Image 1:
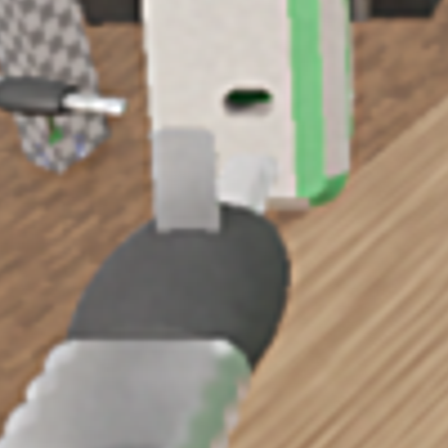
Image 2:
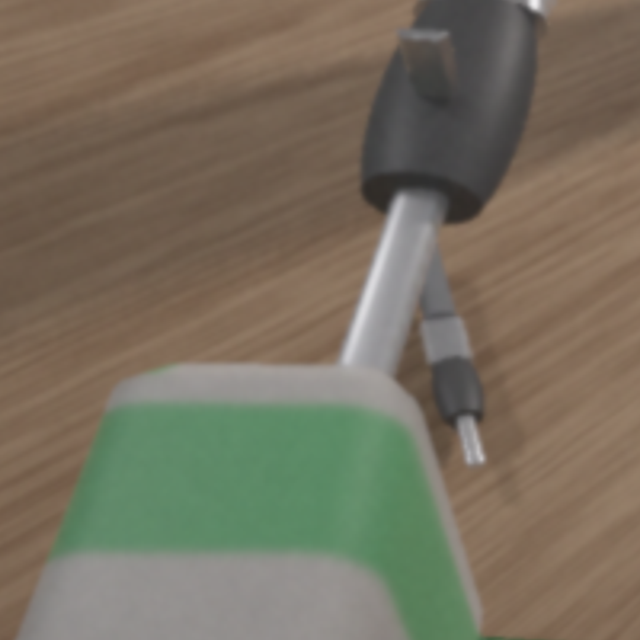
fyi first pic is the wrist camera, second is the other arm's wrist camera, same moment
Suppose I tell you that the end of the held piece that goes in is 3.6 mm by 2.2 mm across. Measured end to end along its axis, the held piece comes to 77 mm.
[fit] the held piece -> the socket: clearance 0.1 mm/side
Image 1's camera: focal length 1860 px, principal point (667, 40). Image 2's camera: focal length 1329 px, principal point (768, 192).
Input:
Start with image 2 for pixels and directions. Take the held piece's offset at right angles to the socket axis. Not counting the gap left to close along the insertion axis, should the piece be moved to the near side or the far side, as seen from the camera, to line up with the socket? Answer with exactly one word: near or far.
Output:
near
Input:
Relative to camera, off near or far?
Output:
Far
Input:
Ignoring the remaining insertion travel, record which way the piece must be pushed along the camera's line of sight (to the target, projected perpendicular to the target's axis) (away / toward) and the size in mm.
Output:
Toward, 0.9 mm
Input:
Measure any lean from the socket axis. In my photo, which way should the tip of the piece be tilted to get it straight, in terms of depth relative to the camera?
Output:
Toward the camera
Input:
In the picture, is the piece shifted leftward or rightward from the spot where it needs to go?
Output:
It's shifted leftward.
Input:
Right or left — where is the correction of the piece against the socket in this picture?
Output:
Right
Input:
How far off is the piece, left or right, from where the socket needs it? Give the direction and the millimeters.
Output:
0.8 mm left
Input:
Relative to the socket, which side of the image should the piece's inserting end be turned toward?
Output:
Right
